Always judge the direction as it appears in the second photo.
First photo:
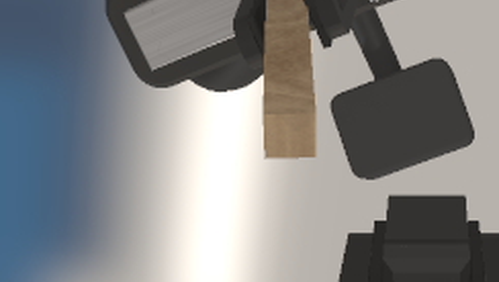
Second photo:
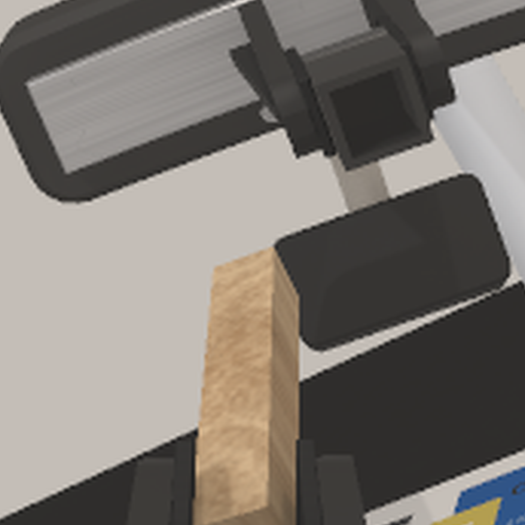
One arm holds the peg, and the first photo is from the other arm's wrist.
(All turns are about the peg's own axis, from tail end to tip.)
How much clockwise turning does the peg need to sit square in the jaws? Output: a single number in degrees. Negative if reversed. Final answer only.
23
